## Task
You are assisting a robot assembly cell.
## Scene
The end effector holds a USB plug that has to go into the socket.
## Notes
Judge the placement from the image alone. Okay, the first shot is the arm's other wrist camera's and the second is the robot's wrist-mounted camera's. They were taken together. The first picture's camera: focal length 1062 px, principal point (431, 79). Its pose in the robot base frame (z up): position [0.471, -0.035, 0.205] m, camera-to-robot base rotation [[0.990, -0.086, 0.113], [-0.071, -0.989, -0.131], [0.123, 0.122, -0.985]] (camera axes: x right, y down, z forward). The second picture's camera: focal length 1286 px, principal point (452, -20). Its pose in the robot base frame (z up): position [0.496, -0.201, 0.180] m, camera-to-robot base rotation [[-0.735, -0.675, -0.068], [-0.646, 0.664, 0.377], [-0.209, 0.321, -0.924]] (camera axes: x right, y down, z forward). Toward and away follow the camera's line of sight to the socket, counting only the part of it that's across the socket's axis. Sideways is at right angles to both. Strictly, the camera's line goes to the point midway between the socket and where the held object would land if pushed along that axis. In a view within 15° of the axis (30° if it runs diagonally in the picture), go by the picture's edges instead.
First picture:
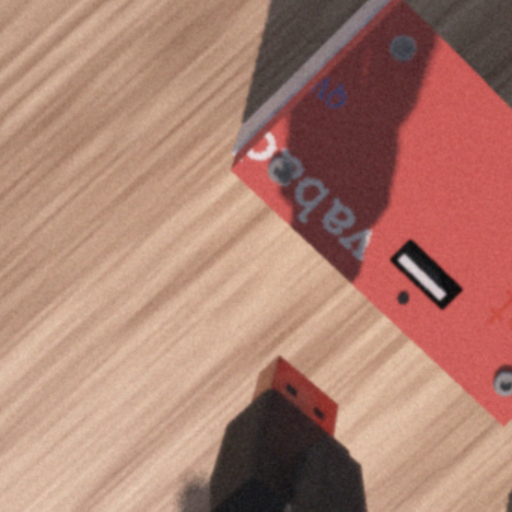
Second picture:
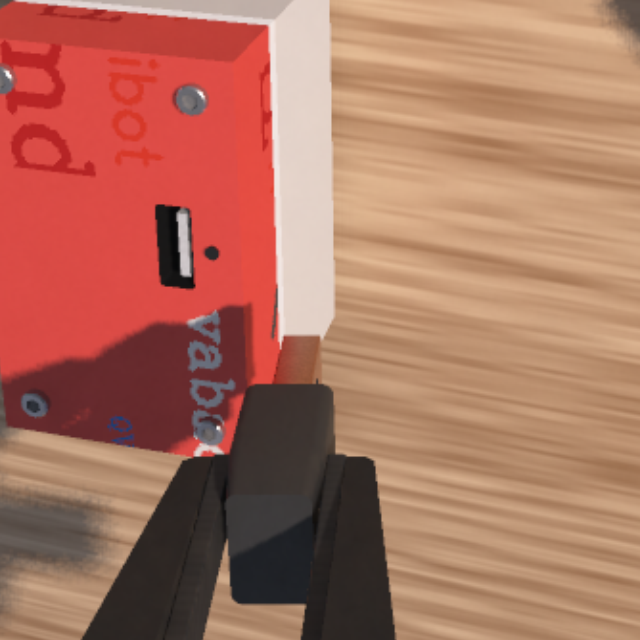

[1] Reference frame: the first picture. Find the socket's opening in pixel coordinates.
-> (426, 274)
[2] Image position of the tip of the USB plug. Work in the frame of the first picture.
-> (299, 388)
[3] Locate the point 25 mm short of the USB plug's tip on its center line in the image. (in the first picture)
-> (275, 504)
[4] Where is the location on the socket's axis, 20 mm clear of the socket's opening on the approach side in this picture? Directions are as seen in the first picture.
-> (443, 317)
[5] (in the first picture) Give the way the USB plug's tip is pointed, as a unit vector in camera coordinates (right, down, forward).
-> [0.00, -0.29, 0.96]
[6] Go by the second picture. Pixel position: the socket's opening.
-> (175, 247)
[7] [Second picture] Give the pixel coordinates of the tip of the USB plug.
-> (303, 376)
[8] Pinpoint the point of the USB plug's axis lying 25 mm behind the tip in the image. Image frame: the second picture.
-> (276, 519)
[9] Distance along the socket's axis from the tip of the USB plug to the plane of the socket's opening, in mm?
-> 15.0 mm
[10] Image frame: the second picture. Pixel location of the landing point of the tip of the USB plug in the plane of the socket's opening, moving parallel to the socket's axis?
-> (339, 308)
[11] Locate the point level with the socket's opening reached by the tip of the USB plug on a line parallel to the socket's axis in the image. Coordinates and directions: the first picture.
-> (299, 350)
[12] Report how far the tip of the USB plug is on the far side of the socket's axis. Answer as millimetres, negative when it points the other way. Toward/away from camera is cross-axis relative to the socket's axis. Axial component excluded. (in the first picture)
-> 8.3
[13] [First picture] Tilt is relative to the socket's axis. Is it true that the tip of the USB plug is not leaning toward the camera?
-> No
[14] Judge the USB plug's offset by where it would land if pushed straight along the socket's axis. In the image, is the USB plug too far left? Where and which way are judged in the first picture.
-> Yes
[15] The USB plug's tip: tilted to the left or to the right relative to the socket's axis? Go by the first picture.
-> Right
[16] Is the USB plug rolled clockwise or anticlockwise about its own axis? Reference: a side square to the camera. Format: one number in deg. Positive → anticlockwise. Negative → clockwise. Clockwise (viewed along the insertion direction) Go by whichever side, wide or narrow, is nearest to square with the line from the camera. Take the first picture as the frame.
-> -33
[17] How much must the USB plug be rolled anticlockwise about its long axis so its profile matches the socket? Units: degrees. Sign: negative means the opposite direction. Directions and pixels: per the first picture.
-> -1
